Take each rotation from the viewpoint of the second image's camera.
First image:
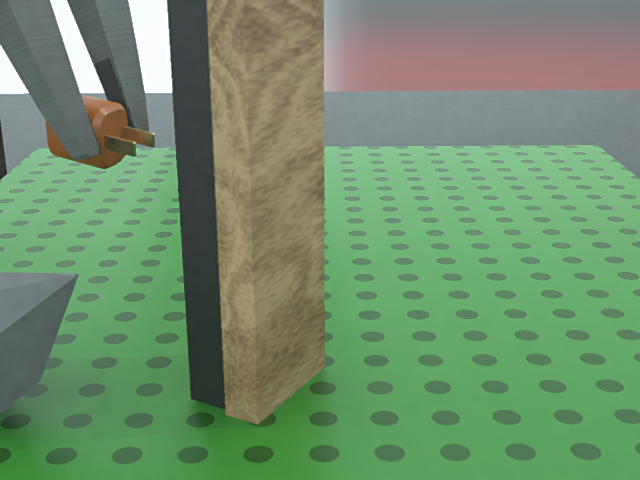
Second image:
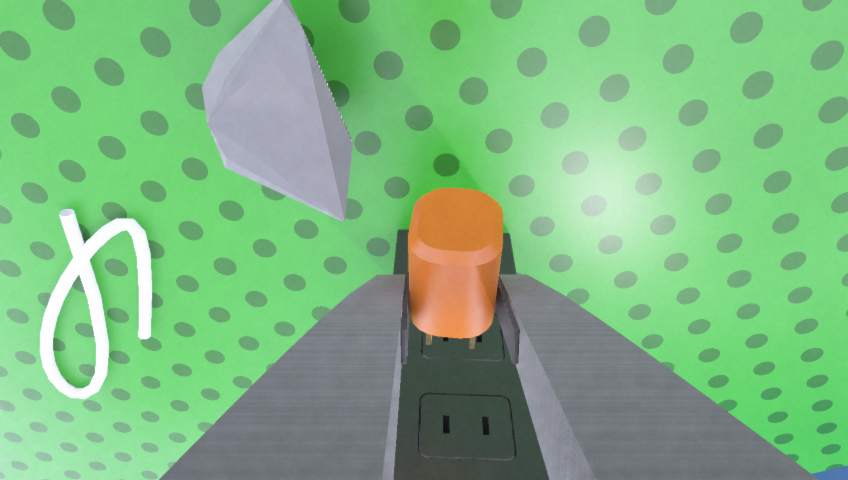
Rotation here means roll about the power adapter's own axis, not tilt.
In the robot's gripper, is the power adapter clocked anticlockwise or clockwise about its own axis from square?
Clockwise

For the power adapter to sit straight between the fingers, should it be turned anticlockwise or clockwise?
Anticlockwise
